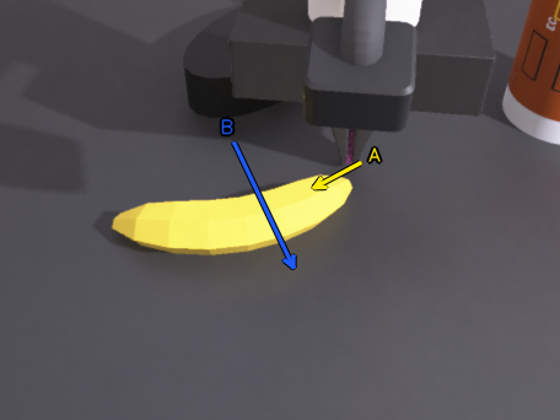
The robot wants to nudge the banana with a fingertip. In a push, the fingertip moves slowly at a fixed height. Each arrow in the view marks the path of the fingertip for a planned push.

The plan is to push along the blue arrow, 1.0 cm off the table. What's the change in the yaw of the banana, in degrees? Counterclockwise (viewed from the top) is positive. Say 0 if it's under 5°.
-52
